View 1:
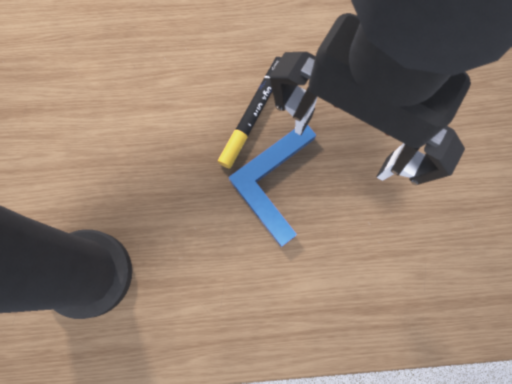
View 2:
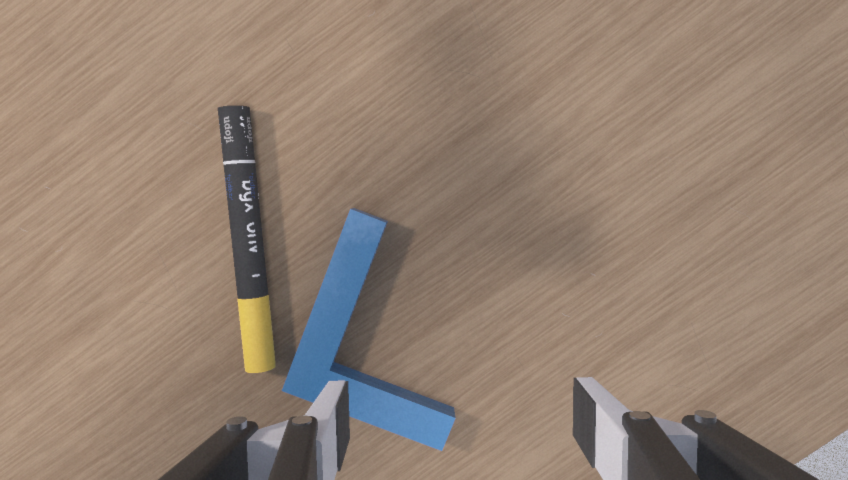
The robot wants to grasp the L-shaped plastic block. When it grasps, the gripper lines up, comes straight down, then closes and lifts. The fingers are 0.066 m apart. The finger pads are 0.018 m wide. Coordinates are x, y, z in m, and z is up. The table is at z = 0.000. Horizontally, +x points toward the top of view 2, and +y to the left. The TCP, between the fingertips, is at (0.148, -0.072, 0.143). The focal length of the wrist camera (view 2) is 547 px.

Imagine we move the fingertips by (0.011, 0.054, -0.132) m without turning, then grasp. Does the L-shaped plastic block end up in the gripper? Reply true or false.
true
